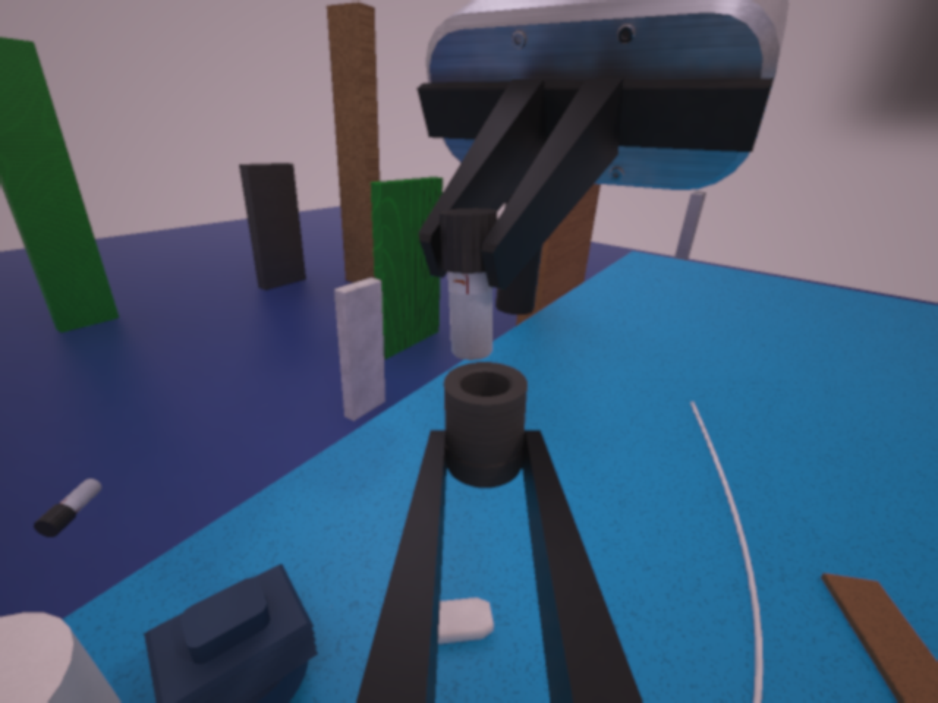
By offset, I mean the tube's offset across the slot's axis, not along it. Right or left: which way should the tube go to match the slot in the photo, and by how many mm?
Right, 3.5 mm

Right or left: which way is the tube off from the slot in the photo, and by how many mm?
Left, 3.5 mm

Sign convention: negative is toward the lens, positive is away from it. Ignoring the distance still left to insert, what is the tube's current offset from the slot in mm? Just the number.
14.9

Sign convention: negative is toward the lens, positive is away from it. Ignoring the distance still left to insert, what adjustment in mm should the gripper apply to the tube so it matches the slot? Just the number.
-14.9

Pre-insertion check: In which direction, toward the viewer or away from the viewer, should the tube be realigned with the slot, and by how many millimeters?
Toward the viewer, 14.9 mm

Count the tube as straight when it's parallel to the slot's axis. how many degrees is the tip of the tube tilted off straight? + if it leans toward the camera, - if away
+3°

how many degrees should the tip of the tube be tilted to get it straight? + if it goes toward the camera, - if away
-3°

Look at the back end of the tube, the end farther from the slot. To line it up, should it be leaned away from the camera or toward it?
Toward it
